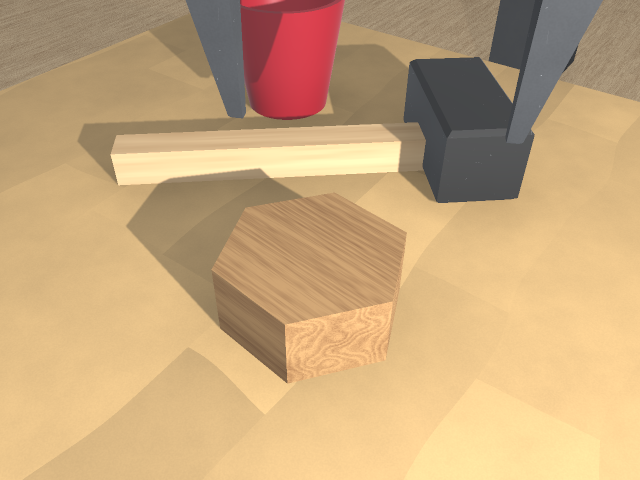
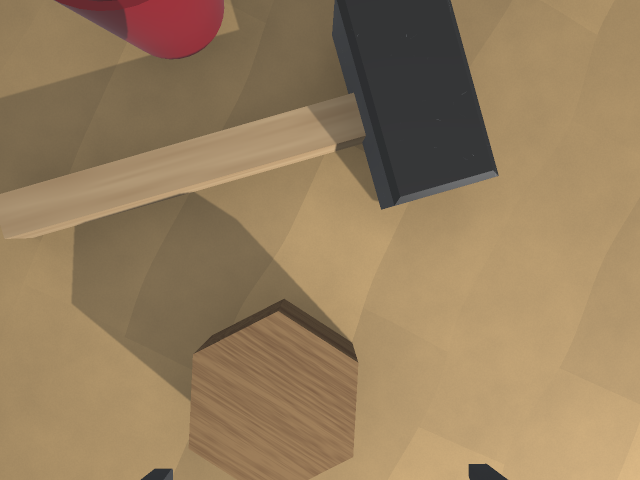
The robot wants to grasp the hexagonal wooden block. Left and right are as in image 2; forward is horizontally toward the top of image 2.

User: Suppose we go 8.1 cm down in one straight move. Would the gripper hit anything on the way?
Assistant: Yes.
